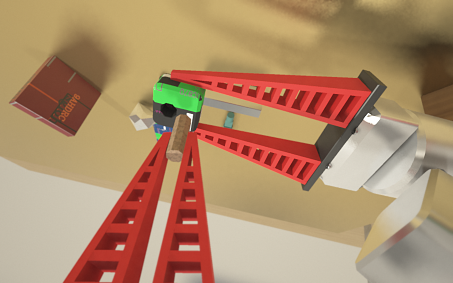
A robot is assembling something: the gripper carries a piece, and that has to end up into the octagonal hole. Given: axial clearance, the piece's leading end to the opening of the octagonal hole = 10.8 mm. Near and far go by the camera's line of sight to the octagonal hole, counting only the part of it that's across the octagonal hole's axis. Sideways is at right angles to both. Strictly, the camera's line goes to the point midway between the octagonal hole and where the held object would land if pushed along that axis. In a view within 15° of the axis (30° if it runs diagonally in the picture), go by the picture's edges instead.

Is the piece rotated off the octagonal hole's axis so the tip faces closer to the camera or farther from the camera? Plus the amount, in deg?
closer, 3°
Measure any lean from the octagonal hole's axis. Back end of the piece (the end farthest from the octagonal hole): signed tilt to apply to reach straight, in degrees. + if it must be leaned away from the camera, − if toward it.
-3°
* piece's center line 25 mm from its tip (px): (176, 150)
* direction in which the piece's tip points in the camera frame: [0.02, -0.70, 0.71]
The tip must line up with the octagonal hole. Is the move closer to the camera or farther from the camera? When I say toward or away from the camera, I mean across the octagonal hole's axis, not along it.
farther
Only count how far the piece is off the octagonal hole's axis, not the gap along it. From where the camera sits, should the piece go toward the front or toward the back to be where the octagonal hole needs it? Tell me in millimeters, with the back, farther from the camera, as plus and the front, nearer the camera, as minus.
+6.4 mm
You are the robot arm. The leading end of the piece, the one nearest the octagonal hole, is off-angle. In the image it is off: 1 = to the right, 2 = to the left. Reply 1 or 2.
2
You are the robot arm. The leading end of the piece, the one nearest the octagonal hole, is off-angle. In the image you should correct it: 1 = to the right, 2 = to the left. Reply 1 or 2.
1
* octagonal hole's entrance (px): (168, 110)
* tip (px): (183, 120)
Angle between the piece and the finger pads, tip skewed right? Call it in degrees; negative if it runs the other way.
0
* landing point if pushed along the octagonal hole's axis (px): (187, 111)
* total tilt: 7°
